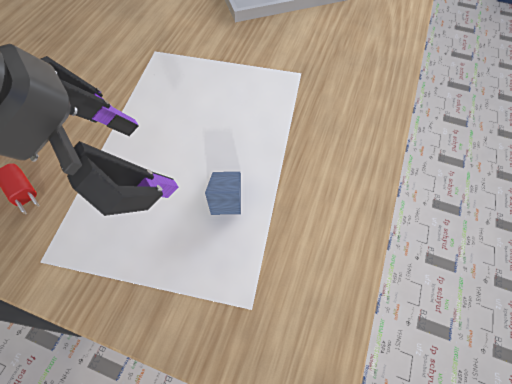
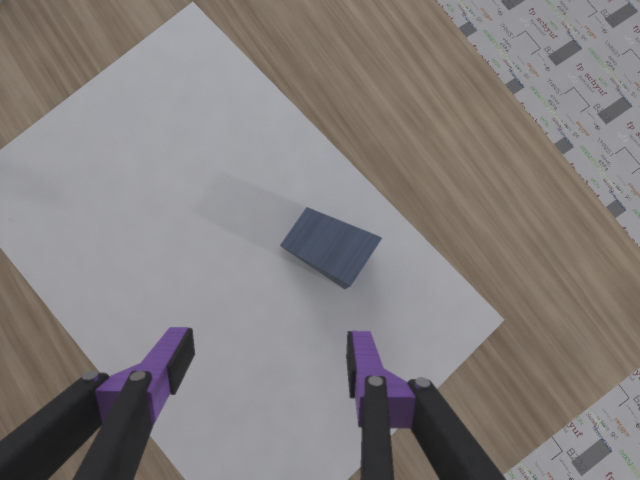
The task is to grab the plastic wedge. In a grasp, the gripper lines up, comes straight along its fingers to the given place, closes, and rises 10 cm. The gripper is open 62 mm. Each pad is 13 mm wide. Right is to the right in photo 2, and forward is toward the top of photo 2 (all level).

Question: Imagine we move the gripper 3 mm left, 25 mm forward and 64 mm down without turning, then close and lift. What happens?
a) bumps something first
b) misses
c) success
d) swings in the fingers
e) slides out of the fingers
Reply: a

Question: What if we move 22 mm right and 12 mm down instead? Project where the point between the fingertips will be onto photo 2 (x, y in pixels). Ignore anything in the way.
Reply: [325, 339]

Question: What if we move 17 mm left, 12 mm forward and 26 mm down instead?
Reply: [242, 310]

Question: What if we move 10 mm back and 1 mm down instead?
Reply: [270, 366]
